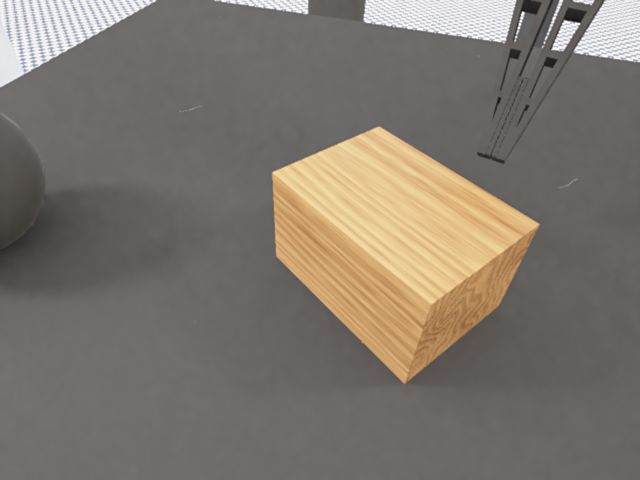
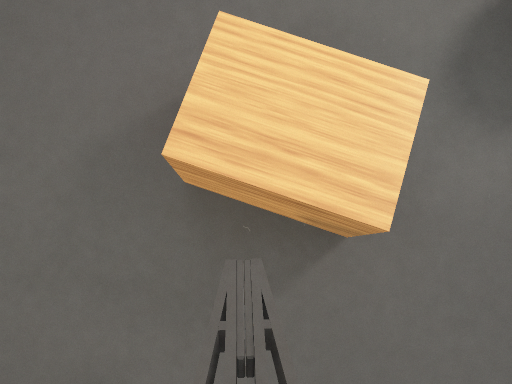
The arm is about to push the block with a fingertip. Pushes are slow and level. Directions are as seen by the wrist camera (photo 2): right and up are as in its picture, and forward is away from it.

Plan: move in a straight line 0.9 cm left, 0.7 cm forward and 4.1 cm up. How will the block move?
It slides, and turns clockwise by about 15° (seen from above).

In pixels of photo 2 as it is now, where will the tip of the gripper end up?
(219, 149)

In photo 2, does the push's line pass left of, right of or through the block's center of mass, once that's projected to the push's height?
Left of it
